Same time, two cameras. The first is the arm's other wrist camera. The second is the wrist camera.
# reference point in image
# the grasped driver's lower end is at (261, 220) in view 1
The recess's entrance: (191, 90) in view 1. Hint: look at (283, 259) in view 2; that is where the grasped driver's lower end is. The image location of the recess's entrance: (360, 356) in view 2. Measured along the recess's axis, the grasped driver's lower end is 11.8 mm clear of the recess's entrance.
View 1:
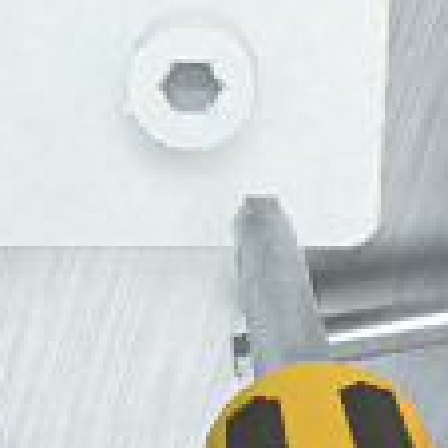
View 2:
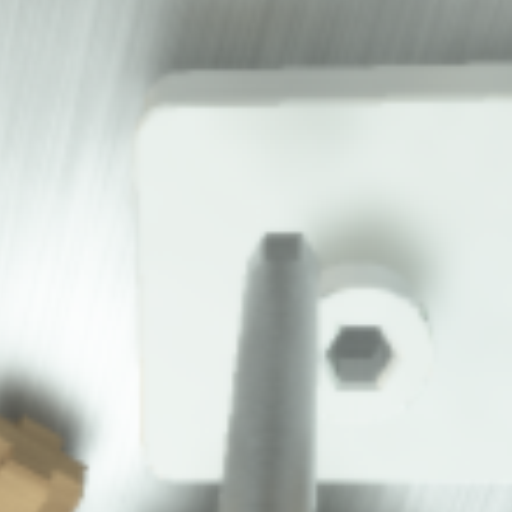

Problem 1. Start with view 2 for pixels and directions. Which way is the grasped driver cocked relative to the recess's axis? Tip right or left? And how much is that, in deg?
4° right
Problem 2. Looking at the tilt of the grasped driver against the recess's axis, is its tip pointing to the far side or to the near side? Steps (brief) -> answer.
Tip at (283, 259)
50 mm back along its center line: (270, 449)
If it were straight, that would be at (293, 388)
The difference has a component of 59.6 px to the far side
At about 8.52 px/mm, that's 59.6 / 8.52 = 7.0 mm
Its rear end leans asin(7.0 / 50) = 8° that way, so its tip points to the near side
So: near side
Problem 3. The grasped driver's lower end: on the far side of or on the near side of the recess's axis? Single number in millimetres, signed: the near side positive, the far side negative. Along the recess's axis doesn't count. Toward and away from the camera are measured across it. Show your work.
View 2: tip at (283, 259), recess at (360, 356)
View 1: tip at (261, 220), recess at (191, 90)
Let g be the gap along the axis, d the offset away from view 2's camera, and s the offset to the right in view 2
s ≈ -8.7 mm
In view 2 it looks -15.2 mm out along the axis: 0.34 g + 0.94 d + 0.05 s = -15.2
In view 1 it looks 20.4 mm out along the axis: 0.35 g - 0.91 d + 0.22 s = 20.4
Solving: g = 11.8 mm, d = -20.0 mm
So: 20.0
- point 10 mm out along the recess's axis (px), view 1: (189, 112)
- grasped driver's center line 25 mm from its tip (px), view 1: (272, 271)
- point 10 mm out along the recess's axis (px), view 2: (364, 379)
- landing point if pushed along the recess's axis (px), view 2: (281, 237)
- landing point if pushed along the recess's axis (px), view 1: (259, 190)
